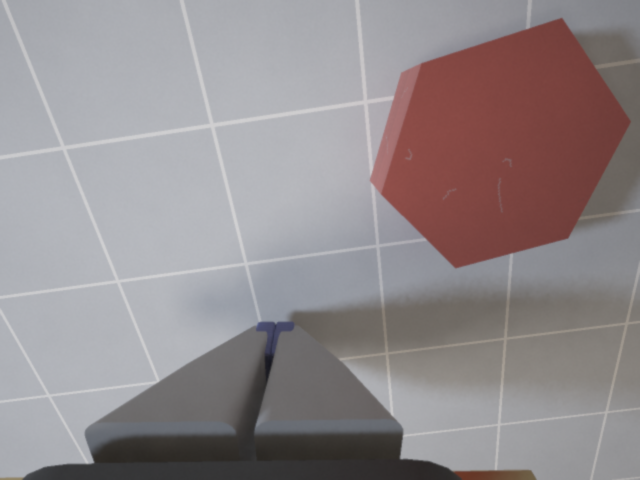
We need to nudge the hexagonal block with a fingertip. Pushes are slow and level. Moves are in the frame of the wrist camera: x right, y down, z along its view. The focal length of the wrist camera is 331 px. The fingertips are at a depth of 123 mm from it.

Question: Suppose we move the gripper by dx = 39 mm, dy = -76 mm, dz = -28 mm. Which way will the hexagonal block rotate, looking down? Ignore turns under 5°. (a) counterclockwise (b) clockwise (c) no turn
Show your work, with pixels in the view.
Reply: The push goes from (277, 341) to (400, 108).
In the view, it goes mostly up.
The center of mass is at (483, 154).
The push's line passes left of the center of mass.
Pushing up, left of the center of mass, turns it clockwise.
Answer: b
